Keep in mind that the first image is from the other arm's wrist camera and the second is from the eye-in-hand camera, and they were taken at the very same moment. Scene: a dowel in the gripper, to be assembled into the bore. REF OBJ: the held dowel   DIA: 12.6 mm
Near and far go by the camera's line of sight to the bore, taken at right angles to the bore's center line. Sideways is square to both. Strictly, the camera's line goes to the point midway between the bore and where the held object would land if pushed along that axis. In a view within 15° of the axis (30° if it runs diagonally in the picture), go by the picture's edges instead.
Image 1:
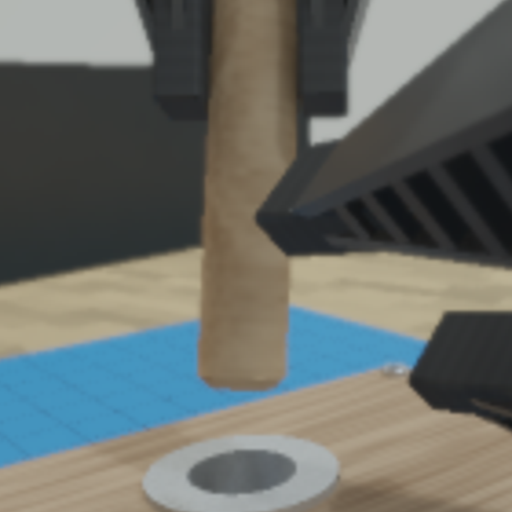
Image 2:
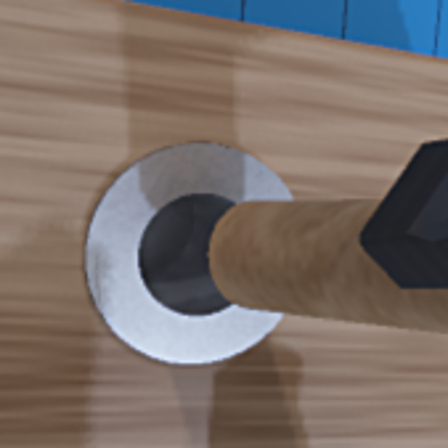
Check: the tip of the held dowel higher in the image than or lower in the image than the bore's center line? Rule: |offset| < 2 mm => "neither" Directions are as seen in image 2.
Higher

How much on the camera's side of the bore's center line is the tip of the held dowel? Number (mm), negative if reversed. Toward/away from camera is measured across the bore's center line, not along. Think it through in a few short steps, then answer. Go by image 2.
Image 2: tip at (249, 254), bore at (201, 255)
Image 1: tip at (241, 388), bore at (242, 470)
Let g be the gap along the axis, d the offset away from image 2's camera, and s the offset downward in image 2
s ≈ -2.9 mm
In image 2 it looks 4.6 mm out along the axis: 0.35 g + 0.94 d + 0.03 s = 4.6
In image 1 it looks 11.5 mm out along the axis: 0.92 g + 0.04 d - 0.4 s = 11.5
Solving: g = 11.2 mm, d = 0.8 mm
Answer: -0.8

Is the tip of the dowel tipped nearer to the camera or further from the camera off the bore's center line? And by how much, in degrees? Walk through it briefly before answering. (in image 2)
Tip at (249, 254)
20 mm back along its center line: (356, 261)
If it were straight, that would be at (318, 290)
The difference has a component of 21.2 px further from the camera
At about 8.9 px/mm, that's 21.2 / 8.9 = 2.4 mm
Its back end leans asin(2.4 / 20) = 7° that way, so its tip points nearer to the camera
Answer: Nearer, 7°

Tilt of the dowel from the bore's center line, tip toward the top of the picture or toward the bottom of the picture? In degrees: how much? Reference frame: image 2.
Down, 13°
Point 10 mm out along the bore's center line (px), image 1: (238, 403)
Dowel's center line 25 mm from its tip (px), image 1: (248, 212)
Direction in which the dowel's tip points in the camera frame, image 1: [-0.04, 1.00, -0.03]
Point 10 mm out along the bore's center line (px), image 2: (228, 271)
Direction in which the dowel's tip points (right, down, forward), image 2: [-0.69, -0.06, 0.72]
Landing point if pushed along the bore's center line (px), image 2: (217, 237)
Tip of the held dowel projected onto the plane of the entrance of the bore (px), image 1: (245, 462)
